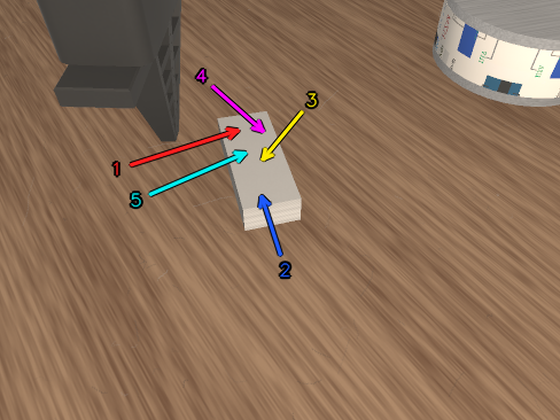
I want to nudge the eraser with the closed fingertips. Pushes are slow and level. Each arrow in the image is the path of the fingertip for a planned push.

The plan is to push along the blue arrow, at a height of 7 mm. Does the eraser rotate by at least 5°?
No.
